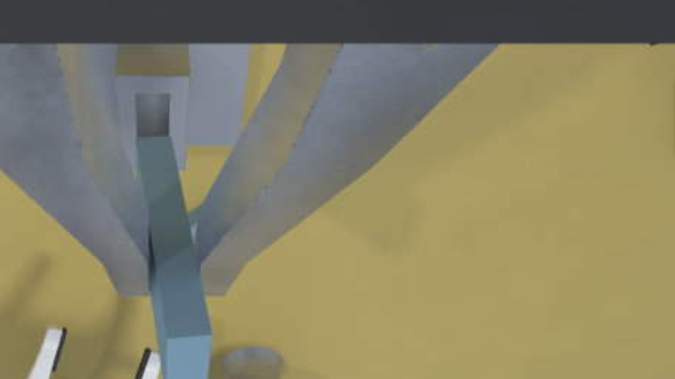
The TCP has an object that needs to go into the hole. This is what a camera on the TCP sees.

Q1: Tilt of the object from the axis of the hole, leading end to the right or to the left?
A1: left
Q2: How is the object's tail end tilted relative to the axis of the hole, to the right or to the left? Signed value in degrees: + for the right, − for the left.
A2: 6
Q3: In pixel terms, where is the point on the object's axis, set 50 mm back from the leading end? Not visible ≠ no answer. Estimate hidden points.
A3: (177, 312)
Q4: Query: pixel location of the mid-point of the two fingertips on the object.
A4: (171, 272)
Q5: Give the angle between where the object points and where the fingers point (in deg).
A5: 64°
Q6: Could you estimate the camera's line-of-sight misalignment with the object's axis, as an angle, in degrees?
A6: 39°
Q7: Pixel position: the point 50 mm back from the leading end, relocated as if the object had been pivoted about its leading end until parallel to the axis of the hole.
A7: (153, 314)
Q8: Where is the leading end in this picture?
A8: (153, 171)
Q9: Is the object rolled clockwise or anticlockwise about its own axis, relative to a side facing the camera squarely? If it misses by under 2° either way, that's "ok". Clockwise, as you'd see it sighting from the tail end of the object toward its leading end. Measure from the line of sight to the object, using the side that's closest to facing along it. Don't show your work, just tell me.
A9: clockwise
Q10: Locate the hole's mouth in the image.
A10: (152, 126)
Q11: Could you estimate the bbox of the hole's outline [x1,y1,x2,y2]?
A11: [135, 93, 170, 157]
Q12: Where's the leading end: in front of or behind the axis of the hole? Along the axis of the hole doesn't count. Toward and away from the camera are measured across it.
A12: in front
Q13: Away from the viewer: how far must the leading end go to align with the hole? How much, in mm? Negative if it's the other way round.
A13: 10
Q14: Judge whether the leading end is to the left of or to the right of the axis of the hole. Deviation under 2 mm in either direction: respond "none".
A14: none
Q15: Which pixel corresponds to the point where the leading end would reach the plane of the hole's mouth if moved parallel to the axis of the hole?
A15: (153, 98)
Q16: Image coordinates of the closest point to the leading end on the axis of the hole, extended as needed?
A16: (152, 199)
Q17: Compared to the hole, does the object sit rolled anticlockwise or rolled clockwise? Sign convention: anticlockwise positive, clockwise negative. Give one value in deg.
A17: 0
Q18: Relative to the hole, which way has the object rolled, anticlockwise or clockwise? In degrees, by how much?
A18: 0°
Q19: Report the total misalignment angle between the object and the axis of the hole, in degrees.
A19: 6°
